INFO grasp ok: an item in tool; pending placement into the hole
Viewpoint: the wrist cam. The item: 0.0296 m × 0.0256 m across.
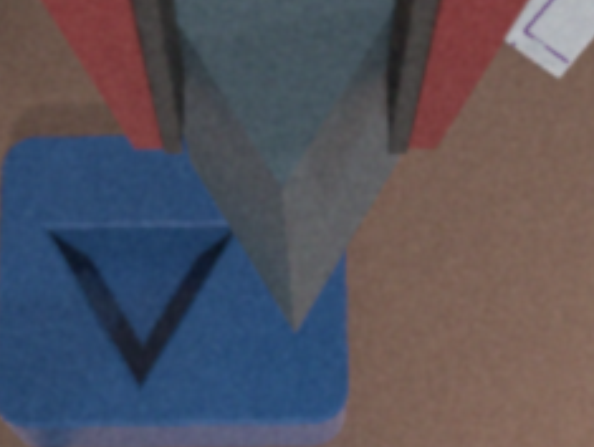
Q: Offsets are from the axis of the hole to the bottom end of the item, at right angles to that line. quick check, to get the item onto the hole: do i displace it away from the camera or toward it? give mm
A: away from the camera, 8 mm
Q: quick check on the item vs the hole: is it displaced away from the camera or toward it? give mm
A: toward the camera, 8 mm
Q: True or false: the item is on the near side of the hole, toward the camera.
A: True
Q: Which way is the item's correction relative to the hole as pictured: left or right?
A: Left
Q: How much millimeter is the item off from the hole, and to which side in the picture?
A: 25 mm to the right
